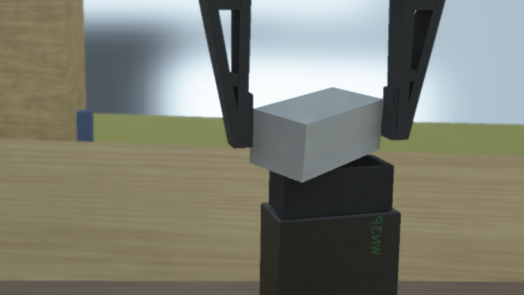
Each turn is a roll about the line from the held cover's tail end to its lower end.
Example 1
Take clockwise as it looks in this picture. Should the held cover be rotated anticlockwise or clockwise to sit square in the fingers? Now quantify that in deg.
clockwise, 32°

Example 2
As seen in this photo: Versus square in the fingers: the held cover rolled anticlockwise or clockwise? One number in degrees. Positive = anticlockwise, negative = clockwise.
+32

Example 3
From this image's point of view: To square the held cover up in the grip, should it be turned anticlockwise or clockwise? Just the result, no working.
clockwise
